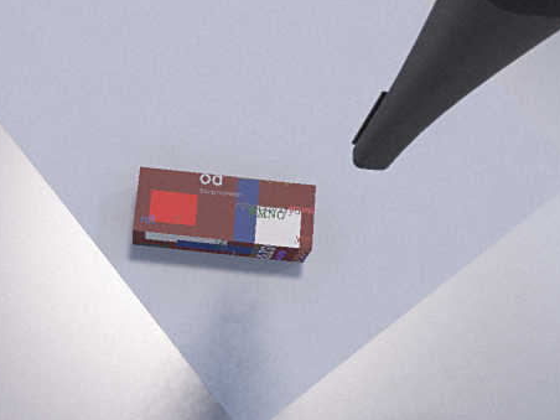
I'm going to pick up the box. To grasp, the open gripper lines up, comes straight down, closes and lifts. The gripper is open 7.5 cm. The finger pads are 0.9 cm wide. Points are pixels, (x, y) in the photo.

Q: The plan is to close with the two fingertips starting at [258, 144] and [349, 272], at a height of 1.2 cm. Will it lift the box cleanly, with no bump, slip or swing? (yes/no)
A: no
